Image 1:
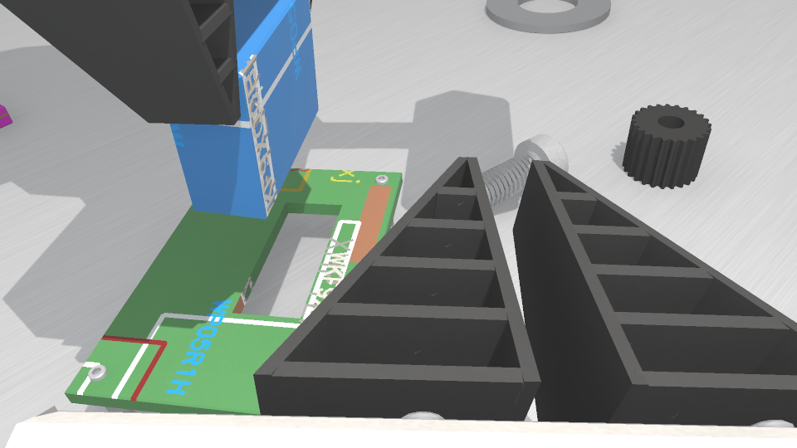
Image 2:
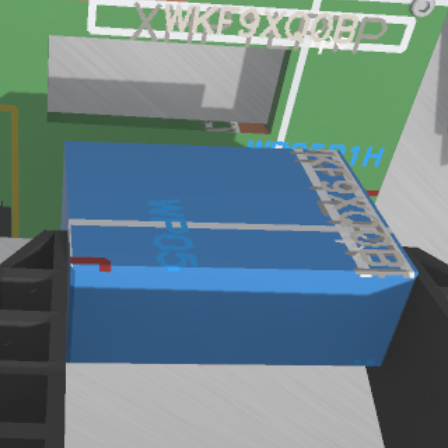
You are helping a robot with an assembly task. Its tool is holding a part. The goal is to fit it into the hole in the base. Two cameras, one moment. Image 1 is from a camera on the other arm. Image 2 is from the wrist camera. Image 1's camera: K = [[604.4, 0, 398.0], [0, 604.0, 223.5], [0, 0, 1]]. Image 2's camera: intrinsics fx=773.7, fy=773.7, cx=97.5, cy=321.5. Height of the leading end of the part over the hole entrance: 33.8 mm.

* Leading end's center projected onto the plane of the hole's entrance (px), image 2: (178, 89)
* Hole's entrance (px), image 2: (165, 87)
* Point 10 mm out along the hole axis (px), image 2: (169, 113)
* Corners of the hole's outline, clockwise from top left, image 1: (285, 202), (342, 205), (300, 318), (232, 312)
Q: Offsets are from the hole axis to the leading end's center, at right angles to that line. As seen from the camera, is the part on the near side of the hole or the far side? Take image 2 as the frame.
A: far
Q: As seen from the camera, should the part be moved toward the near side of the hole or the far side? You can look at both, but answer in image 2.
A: near
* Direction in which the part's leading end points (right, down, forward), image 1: [-0.02, 0.74, 0.68]
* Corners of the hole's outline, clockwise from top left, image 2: (48, 35), (291, 49), (270, 134), (46, 122)
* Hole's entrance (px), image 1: (292, 253)
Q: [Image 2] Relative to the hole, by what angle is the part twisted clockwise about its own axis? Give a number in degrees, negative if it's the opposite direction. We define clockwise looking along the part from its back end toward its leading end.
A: 0
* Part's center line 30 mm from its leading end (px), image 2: (231, 301)
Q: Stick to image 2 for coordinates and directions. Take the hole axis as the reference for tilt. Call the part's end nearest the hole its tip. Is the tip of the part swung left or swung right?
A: It's swung left.
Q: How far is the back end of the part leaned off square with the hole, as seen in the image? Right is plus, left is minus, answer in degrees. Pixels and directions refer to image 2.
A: 4°
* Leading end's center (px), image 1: (263, 156)
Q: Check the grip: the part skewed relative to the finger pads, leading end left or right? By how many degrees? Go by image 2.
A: Left, 2 degrees
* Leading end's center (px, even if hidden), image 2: (196, 189)
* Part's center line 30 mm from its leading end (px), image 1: (243, 37)
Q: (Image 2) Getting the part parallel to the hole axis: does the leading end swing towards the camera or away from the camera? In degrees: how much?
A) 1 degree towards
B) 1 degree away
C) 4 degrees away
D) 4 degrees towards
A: D
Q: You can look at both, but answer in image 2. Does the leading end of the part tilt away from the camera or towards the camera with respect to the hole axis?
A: Away
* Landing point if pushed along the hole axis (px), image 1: (288, 260)
